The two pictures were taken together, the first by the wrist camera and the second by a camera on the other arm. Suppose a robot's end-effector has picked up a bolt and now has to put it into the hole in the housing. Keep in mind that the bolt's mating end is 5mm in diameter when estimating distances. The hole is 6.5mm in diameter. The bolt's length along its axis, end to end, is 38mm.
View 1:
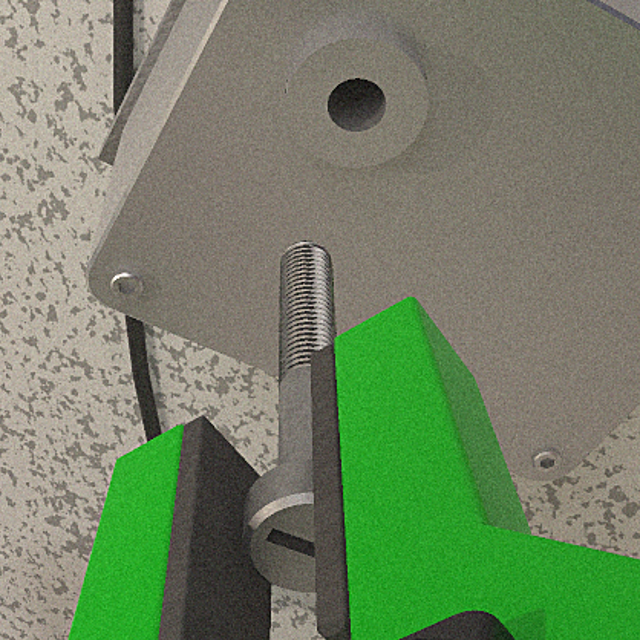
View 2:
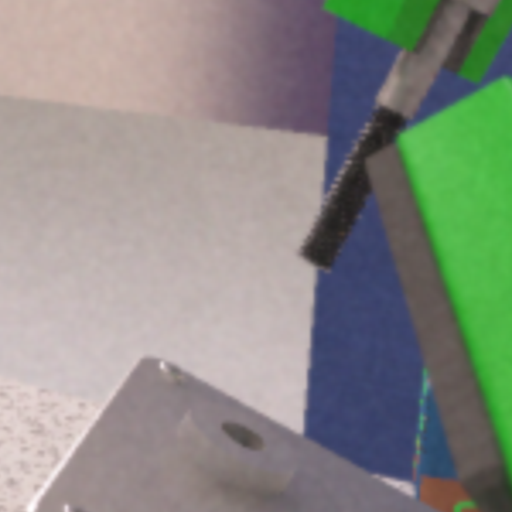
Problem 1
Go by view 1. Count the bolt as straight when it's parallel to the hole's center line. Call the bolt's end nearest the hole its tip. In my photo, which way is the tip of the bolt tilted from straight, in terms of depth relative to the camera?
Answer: Away from the camera

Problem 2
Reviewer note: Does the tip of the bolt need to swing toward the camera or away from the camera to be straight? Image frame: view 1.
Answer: The tip needs to swing 4.8° toward the camera.

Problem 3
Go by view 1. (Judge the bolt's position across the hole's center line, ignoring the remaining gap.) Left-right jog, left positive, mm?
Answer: -5 mm

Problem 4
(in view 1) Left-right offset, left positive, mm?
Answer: 5 mm

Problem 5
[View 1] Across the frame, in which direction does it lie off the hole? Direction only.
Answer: left

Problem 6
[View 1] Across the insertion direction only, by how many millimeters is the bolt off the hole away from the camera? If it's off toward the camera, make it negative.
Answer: +3 mm

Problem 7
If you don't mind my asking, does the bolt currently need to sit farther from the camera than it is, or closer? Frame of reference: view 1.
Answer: closer

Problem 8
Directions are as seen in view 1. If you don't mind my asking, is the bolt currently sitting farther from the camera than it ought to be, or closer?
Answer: farther
